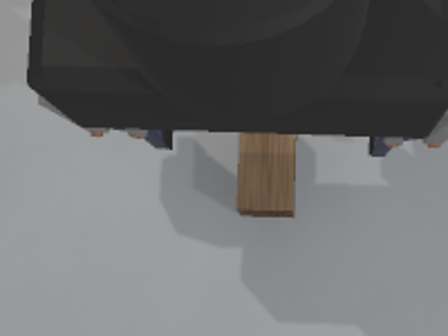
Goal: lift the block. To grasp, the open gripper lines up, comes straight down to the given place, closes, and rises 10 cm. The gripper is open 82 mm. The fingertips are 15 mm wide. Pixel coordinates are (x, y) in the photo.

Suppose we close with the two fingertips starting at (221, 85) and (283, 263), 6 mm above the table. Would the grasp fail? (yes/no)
no
